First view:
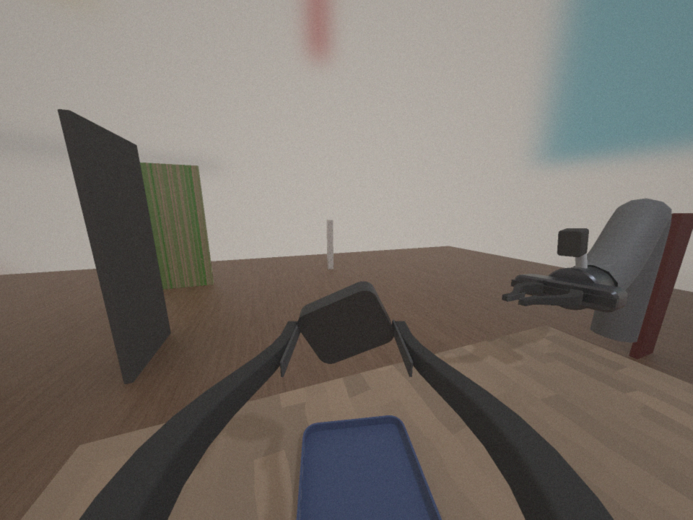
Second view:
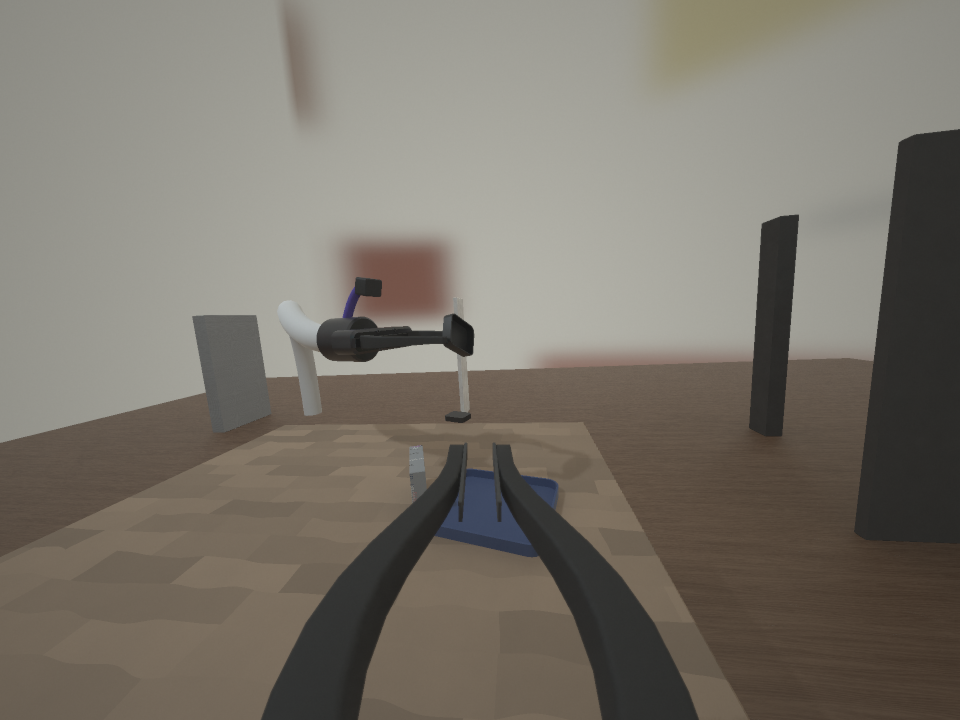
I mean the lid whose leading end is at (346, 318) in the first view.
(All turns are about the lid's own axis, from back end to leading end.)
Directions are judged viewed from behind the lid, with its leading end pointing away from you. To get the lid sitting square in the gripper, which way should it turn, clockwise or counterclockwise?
Clockwise
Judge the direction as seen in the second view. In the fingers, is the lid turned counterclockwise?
No
